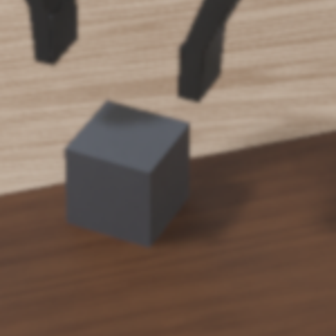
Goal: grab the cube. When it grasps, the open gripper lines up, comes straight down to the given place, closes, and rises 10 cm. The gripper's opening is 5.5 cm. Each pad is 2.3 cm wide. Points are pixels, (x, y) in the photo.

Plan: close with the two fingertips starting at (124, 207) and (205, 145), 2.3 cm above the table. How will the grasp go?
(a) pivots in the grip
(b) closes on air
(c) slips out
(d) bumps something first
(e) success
e
